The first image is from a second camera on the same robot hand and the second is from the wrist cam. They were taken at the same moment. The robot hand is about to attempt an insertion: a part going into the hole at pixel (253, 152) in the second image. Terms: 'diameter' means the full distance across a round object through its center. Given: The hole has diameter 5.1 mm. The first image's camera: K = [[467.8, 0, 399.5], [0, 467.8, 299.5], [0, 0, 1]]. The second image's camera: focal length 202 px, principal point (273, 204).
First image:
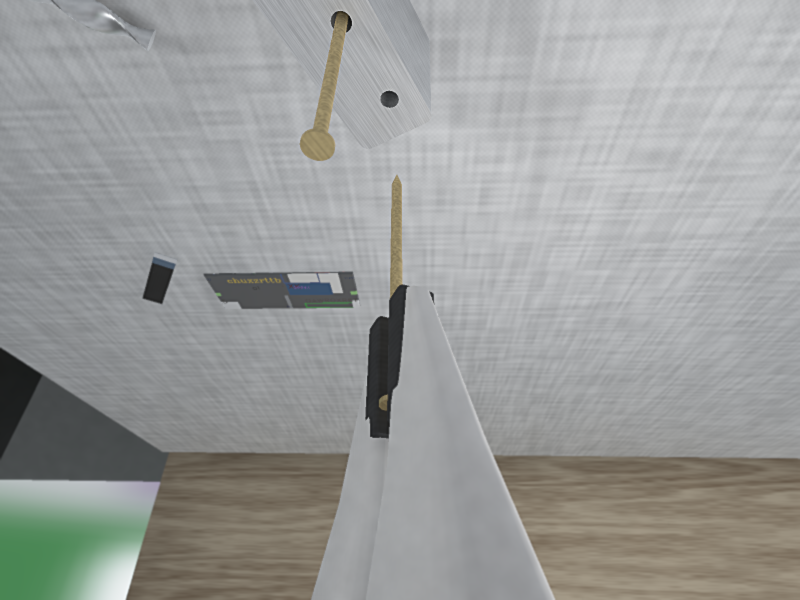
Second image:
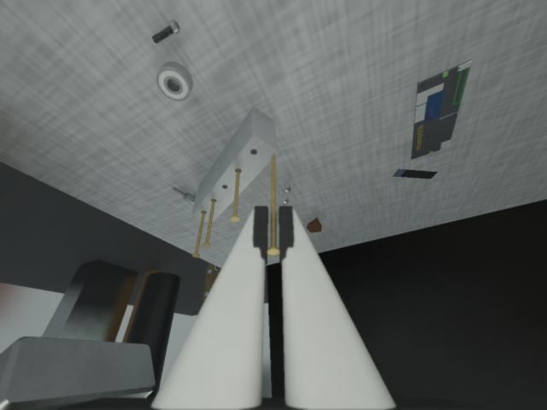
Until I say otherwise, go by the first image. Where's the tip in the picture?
(396, 175)
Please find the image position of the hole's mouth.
(389, 99)
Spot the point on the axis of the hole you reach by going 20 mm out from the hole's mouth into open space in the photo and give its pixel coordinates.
(386, 145)
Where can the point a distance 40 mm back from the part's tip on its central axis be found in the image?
(396, 281)
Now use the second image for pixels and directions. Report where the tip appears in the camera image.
(273, 152)
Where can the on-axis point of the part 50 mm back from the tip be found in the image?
(273, 213)
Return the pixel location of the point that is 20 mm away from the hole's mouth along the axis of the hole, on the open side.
(253, 170)
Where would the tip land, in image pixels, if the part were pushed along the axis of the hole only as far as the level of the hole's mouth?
(272, 141)
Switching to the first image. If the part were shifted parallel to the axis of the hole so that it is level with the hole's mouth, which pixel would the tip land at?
(397, 147)
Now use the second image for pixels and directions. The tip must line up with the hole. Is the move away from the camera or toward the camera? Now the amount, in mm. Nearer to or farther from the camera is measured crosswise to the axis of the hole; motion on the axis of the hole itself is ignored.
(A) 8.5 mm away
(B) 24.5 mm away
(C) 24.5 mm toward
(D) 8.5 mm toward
A
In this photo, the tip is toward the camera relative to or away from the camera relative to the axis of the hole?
toward
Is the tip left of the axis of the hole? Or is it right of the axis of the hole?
right
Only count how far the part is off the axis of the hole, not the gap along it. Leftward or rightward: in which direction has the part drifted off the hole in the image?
Rightward
